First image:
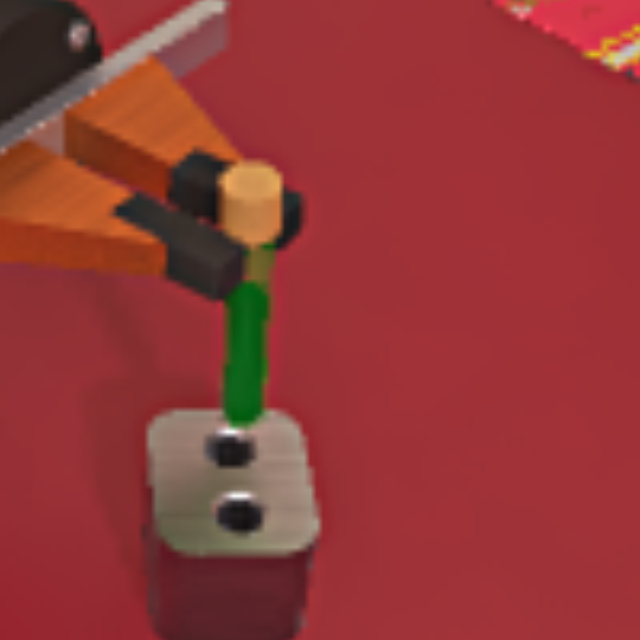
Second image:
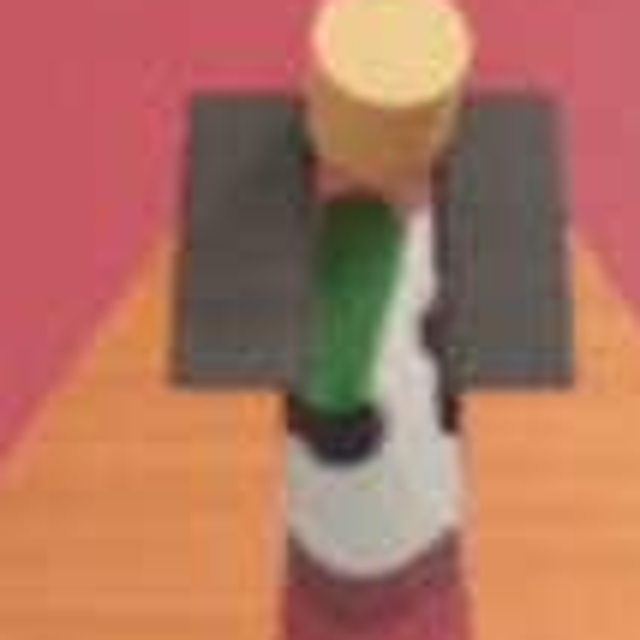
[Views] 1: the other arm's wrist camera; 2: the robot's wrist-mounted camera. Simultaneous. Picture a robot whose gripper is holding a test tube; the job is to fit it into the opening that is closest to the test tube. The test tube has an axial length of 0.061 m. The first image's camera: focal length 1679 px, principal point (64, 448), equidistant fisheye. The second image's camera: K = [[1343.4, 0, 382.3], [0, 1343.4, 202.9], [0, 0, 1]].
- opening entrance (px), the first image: (231, 448)
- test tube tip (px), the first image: (243, 415)
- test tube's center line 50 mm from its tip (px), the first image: (250, 227)
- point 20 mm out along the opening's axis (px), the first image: (238, 375)
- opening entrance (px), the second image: (340, 421)
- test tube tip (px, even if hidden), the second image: (334, 374)
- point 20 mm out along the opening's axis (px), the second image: (336, 351)
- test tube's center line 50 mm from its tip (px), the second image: (377, 122)
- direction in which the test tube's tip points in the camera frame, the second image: [-0.10, 0.49, 0.86]
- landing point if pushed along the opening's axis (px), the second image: (336, 407)
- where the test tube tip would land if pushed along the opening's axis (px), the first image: (239, 451)
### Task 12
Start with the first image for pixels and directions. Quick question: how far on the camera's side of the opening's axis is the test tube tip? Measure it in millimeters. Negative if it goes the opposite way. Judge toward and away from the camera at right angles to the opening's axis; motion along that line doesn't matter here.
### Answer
+1
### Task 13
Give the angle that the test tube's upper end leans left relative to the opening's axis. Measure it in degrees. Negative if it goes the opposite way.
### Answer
+3
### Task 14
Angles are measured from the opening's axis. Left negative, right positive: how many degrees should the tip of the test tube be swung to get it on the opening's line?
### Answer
-3°
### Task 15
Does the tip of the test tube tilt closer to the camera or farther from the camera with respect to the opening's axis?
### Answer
farther
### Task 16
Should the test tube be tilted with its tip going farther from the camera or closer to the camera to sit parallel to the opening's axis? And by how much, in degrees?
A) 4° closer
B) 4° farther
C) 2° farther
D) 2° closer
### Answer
A
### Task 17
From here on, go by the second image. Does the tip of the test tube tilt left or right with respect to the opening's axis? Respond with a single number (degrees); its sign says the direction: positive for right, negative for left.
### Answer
-5
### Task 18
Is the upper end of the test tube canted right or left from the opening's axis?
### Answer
right
